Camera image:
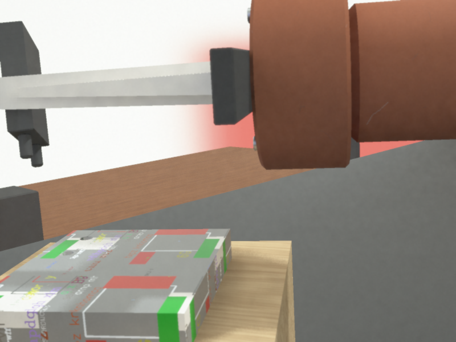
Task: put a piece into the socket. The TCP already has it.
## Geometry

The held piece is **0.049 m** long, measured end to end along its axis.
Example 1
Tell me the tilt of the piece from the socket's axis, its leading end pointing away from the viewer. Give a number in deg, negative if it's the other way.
-19

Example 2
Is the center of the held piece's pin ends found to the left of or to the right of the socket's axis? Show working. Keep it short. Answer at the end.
Leading end at (32, 162), socket at (76, 245)
Gap along the axis ≈ 32.7 mm
Pushed straight in, it lands at (42, 246)
Its miss has a component of 34.5 px to the left
Scale that way ≈ 2.74 px/mm
Offset = 34.5 / 2.74 = 12.6 mm
=> Left

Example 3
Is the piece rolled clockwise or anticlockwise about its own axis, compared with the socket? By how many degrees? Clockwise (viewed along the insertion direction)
17 degrees anticlockwise

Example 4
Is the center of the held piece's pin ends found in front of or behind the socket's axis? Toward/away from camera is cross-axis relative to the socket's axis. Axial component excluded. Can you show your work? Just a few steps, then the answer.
Leading end at (32, 162), socket at (76, 245)
Gap along the axis ≈ 32.7 mm
Pushed straight in, it lands at (42, 246)
Its miss has a component of 3.5 px away from the viewer
Scale that way ≈ 0.71 px/mm
Offset = 3.5 / 0.71 = 4.9 mm
=> Behind

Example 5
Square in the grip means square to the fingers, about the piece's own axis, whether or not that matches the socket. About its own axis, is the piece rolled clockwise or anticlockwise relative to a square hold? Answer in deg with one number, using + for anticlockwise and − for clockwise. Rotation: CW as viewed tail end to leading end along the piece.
+19

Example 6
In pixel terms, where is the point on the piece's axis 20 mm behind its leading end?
(26, 110)

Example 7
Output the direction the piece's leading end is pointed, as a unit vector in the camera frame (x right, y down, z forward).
[0.15, 0.98, -0.14]

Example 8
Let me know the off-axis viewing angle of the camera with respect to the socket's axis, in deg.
74

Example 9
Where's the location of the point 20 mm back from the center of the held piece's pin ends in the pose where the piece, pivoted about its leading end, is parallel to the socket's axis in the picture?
(26, 108)
